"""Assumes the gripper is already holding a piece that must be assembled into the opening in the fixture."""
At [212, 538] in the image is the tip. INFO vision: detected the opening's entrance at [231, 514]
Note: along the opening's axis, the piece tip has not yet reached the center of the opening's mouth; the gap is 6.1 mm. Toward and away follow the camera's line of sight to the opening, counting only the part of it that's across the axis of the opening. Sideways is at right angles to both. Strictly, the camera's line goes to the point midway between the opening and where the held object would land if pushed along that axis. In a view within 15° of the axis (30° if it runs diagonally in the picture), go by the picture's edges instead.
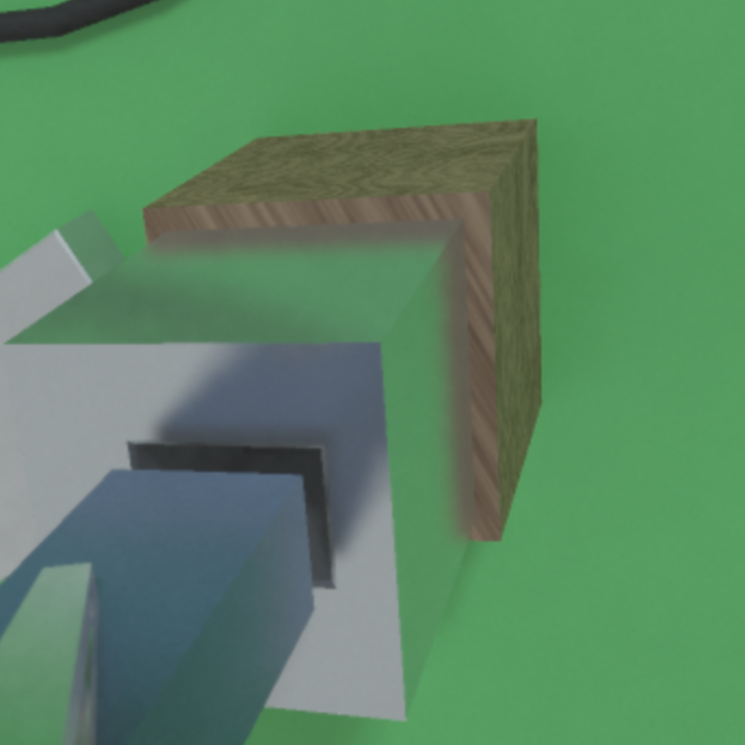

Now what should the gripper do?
It's lined up and straight, so slide it straight in.
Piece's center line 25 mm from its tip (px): [123, 661]
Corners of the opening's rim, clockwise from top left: [132, 446], [319, 450], [331, 583], [151, 572]
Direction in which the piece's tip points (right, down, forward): [0.35, -0.39, 0.85]
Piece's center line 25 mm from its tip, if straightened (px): [123, 661]
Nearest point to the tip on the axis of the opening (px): [213, 538]
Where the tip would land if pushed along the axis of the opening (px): [230, 514]
